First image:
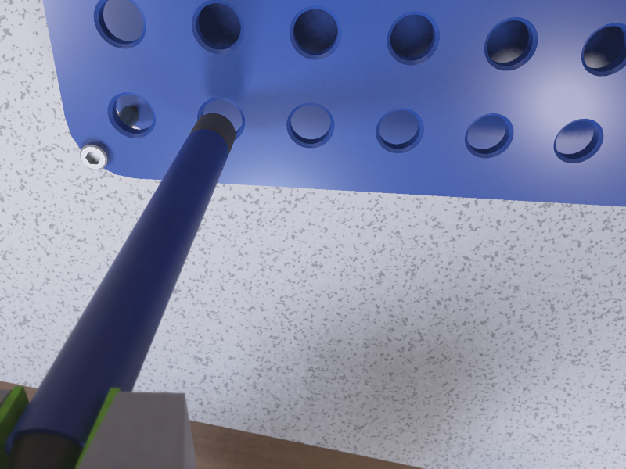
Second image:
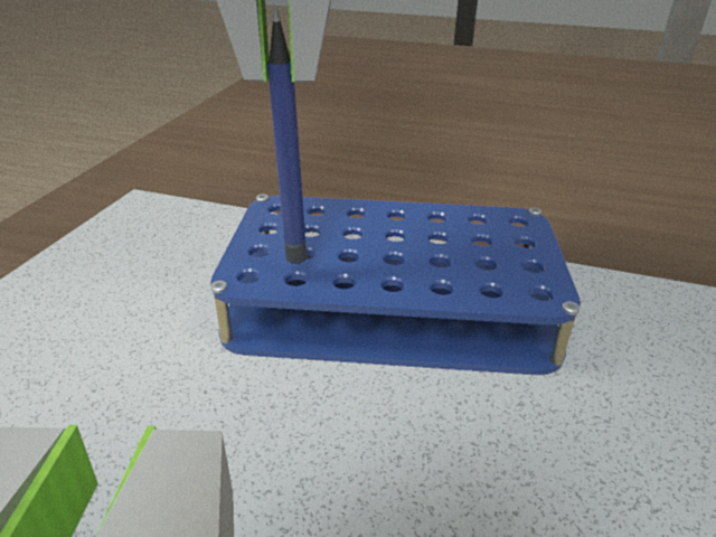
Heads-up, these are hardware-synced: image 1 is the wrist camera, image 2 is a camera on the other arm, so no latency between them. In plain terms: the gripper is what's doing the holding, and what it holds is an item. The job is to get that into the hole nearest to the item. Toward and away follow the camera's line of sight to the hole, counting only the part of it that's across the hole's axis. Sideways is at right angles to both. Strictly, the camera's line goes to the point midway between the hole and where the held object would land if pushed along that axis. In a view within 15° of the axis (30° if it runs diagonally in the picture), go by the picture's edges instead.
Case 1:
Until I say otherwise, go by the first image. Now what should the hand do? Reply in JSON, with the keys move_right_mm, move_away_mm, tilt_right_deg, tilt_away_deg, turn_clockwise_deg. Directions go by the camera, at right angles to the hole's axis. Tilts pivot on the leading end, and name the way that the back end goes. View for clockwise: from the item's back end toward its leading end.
{"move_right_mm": 0.1, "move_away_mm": 1.1, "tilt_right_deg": 1, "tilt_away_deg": -1, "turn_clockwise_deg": 0}

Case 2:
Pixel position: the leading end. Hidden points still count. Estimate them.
(215, 131)

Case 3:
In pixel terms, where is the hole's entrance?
(221, 120)

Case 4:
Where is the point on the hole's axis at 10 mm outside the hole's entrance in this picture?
(213, 138)

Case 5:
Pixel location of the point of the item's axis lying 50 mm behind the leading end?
(141, 279)

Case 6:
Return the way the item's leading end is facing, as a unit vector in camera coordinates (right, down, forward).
[0.05, -0.54, 0.84]

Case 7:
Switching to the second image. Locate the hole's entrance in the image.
(296, 278)

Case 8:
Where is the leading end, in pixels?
(296, 259)

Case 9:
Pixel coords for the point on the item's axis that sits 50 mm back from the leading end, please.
(286, 139)

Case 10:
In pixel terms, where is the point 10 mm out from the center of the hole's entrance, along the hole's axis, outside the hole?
(295, 257)

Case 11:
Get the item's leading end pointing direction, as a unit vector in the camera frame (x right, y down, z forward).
[0.01, 0.83, 0.56]

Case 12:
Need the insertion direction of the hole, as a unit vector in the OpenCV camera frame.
[-0.01, 0.83, 0.55]

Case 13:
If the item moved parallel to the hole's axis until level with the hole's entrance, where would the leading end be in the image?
(297, 277)

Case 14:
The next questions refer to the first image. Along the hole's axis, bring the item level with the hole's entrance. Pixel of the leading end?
(222, 116)

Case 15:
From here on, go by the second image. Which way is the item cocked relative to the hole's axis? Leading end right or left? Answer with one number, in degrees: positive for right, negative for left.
1
